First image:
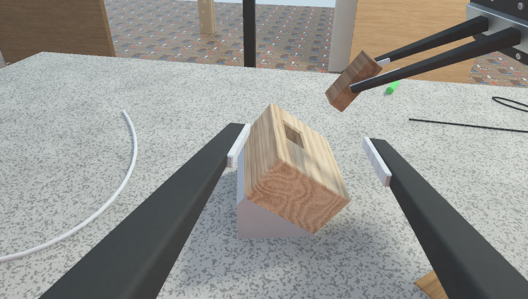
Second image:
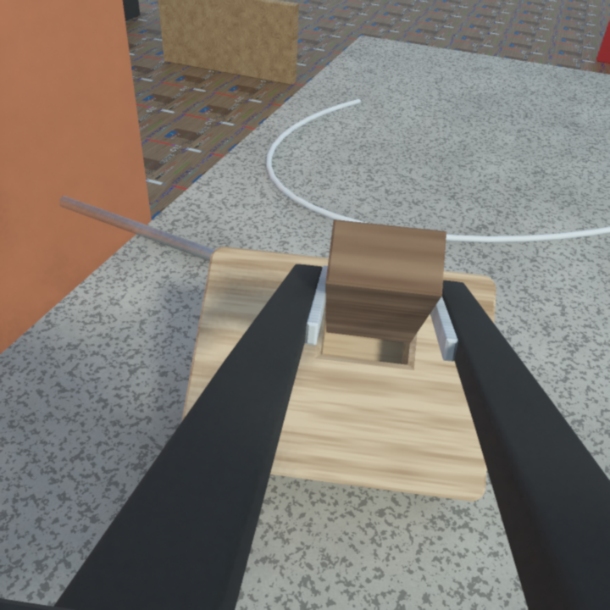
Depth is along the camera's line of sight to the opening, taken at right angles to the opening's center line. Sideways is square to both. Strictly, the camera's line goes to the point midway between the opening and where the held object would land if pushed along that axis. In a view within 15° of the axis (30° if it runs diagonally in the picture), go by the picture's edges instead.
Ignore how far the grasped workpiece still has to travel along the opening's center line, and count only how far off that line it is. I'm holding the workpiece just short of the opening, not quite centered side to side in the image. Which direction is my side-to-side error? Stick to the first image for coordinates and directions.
Rightward.

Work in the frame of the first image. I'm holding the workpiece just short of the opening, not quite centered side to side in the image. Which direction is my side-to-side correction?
Leftward.

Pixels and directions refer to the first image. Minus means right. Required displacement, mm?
5.8 mm
